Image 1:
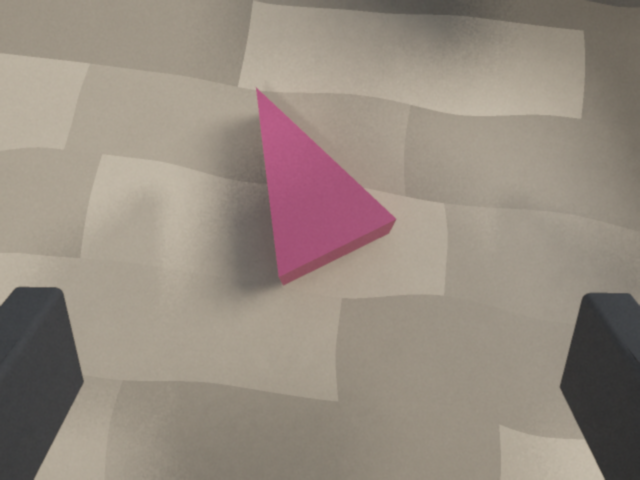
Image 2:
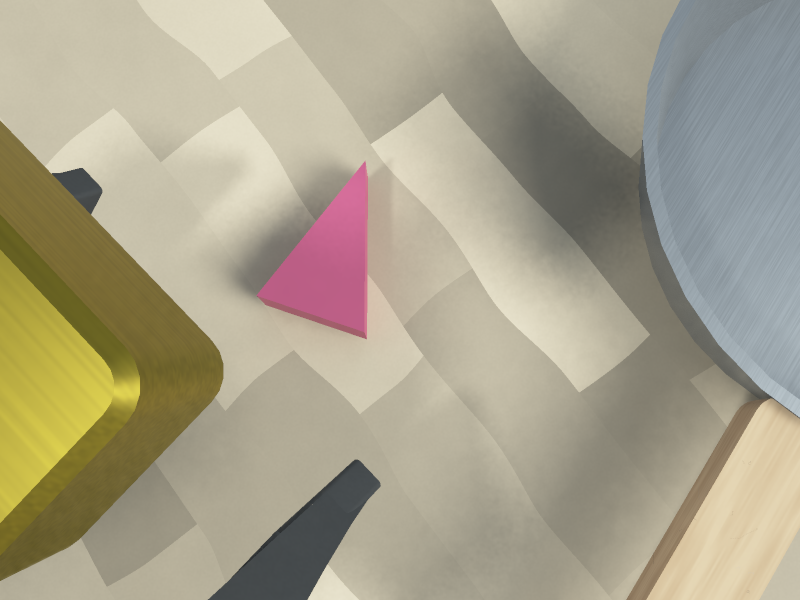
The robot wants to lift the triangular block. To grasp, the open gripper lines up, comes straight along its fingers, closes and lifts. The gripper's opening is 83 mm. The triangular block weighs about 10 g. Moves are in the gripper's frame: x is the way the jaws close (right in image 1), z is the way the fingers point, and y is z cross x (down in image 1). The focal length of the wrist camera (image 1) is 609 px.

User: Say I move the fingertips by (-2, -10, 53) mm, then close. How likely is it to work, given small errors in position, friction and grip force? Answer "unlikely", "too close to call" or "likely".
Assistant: too close to call
